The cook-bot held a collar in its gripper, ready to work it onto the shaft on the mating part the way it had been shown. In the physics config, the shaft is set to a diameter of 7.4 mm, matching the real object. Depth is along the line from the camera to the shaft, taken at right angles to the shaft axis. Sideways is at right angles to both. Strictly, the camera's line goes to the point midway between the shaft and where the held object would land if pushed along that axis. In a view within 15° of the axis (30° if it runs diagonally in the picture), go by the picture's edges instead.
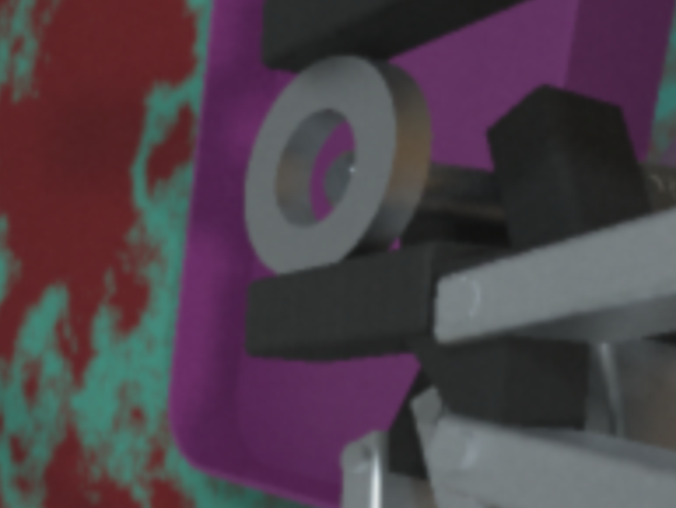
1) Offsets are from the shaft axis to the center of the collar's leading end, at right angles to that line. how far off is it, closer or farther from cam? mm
closer, 3.8 mm
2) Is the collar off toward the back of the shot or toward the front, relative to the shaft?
Toward the front
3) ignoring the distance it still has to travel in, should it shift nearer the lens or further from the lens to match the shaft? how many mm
further from the lens, 3.8 mm
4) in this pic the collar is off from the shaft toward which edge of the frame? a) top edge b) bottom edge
a
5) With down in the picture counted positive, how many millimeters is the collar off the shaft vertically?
-0.7 mm
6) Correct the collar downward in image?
Yes
